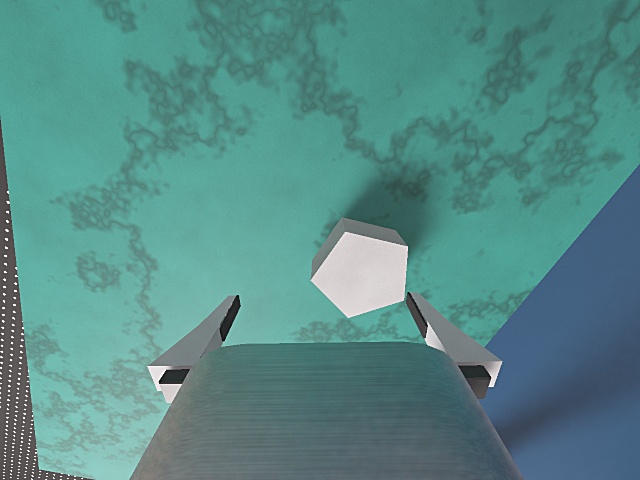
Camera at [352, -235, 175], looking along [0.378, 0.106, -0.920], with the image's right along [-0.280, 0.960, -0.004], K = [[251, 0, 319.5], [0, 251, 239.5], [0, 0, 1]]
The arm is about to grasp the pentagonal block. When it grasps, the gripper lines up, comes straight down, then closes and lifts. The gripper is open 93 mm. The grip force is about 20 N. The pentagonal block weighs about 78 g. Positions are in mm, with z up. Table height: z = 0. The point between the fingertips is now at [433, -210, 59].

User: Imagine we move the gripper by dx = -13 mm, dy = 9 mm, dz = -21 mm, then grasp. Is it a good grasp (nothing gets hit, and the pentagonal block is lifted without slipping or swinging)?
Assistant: No

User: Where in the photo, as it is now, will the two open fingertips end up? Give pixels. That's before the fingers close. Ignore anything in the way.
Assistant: [267, 265] and [417, 262]

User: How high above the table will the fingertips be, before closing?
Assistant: 37 mm
